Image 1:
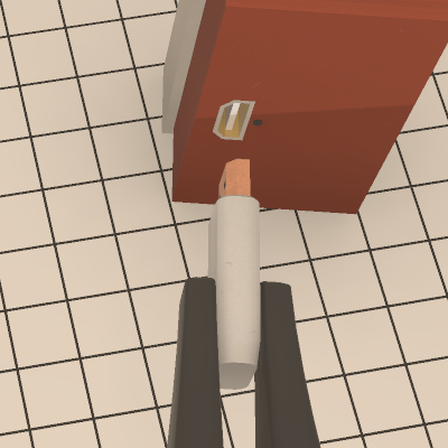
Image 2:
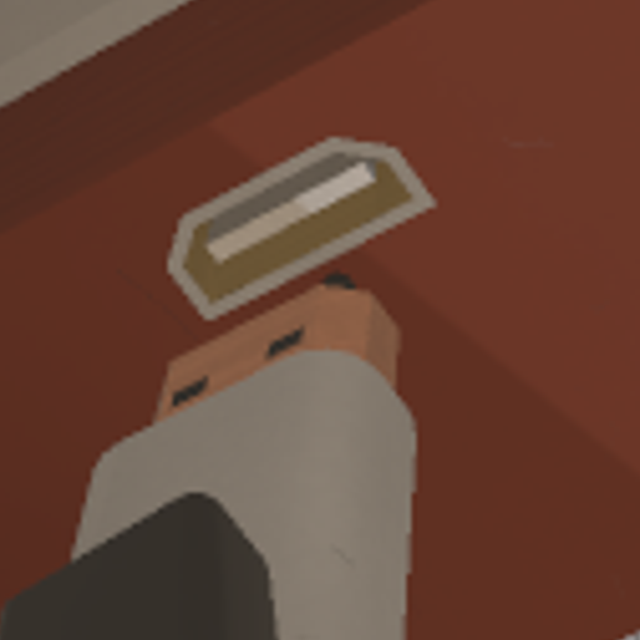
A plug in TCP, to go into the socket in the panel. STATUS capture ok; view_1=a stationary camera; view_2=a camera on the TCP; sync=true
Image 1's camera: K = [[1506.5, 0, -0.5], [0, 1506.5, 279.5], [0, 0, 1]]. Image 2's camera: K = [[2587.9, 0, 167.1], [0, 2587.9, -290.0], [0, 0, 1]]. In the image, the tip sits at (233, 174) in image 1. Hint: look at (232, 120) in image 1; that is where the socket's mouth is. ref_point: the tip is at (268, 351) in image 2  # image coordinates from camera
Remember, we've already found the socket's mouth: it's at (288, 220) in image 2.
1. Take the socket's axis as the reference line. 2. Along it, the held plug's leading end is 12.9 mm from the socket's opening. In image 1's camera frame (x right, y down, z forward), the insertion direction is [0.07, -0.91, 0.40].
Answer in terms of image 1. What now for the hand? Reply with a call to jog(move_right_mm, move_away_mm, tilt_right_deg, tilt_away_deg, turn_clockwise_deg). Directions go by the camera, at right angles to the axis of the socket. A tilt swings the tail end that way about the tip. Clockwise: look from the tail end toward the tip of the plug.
jog(-0.2, 0.0, 0, 0, 0)
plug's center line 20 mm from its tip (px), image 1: (233, 261)
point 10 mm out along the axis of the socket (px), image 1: (232, 162)
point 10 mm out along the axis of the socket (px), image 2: (271, 318)
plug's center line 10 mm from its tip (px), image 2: (250, 467)
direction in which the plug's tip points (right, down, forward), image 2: [0.13, -0.36, 0.92]
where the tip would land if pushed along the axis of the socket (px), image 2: (290, 223)
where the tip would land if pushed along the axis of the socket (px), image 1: (233, 120)
